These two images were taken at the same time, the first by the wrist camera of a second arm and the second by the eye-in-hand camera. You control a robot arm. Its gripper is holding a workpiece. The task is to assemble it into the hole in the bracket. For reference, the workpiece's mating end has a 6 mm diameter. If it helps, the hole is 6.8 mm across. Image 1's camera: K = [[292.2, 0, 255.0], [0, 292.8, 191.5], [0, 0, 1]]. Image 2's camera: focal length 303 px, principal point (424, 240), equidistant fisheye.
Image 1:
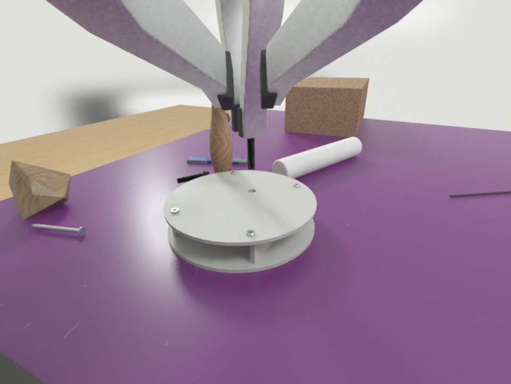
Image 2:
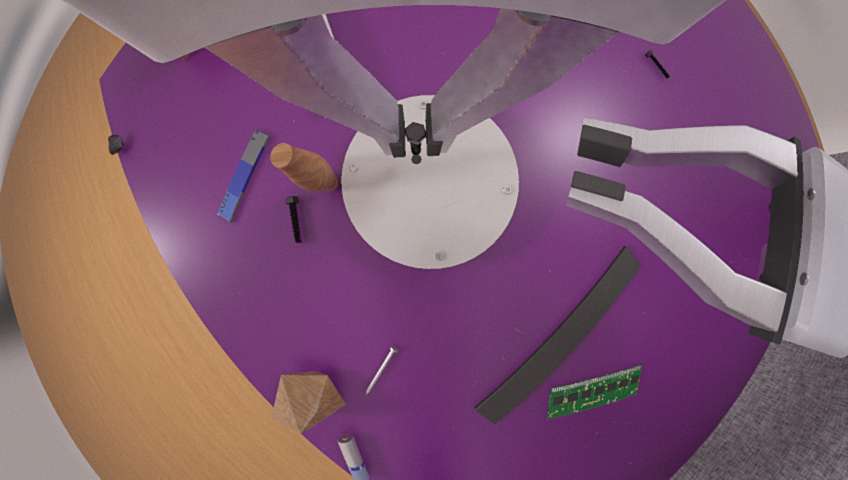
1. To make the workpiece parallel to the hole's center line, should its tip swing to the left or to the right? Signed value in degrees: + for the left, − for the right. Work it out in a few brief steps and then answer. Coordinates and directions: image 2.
Tip at (416, 150)
30 mm back along its center line: (415, 134)
If it were straight, that would be at (415, 134)
The difference has a component of 0.2 px to the right
At about 2.1 px/mm, that's 0.2 / 2.1 = 0.1 mm
Its back end leans asin(0.1 / 30) = 0° that way
=> 0

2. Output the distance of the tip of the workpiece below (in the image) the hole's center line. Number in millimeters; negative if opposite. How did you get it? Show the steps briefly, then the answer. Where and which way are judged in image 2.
Tip at (416, 150), hole at (416, 159)
Gap along the axis ≈ 19.1 mm
Pushed straight in, it lands at (416, 158)
Its miss has a component of 0.2 px toward the top of the picture
Scale that way ≈ 1.51 px/mm
Offset = 0.2 / 1.51 = 0.1 mm
=> -0.1
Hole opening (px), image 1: (251, 190)
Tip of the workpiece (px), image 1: (251, 168)
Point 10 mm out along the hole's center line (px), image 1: (251, 179)
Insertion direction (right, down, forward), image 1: [0.02, 0.90, 0.44]
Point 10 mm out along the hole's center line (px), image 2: (416, 155)
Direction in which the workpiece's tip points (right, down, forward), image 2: [-0.02, -0.02, 1.00]
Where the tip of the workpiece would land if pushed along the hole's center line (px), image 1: (251, 190)

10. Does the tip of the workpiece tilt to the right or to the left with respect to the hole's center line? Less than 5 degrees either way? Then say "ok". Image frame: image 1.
ok

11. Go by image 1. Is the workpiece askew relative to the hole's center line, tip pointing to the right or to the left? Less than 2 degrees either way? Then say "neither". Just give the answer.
neither
